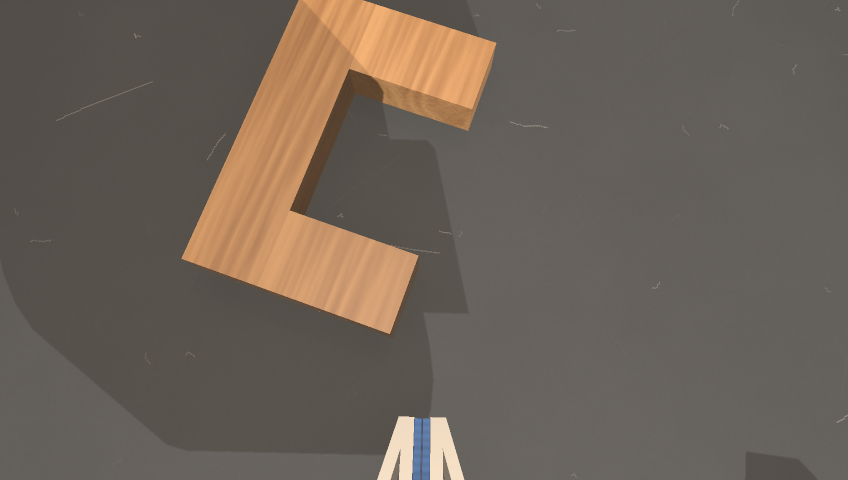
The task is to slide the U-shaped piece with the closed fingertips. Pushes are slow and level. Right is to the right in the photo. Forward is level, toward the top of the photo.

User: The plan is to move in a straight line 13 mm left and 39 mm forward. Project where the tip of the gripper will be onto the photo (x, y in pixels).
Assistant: (368, 258)

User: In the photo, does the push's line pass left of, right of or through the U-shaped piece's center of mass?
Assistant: Through it

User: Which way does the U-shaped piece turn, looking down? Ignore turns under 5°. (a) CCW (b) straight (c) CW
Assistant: b

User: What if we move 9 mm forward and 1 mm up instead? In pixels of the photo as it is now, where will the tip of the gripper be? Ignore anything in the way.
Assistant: (422, 386)

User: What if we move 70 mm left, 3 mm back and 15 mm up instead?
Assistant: (80, 447)
